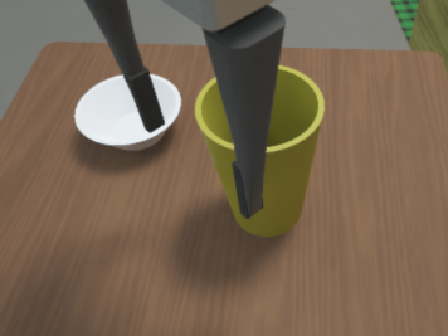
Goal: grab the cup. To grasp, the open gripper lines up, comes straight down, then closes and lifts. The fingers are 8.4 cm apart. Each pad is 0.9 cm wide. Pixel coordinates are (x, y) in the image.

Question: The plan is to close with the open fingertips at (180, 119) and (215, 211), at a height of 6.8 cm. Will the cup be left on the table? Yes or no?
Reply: Yes
